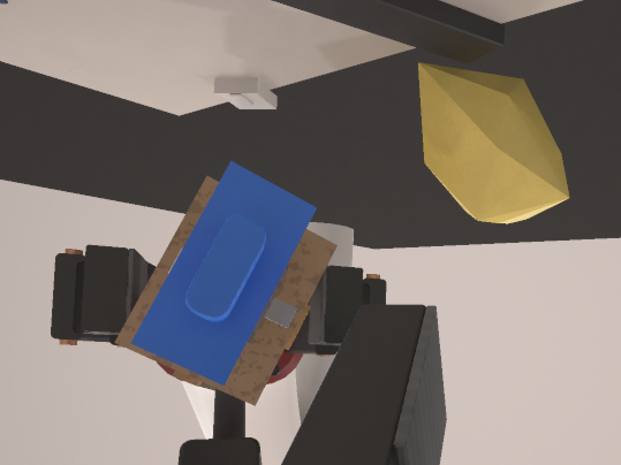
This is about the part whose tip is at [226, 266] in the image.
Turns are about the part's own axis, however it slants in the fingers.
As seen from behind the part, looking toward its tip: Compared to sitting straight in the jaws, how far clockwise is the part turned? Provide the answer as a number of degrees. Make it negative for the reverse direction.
-24

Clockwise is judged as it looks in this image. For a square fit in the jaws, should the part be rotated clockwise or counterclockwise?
counterclockwise
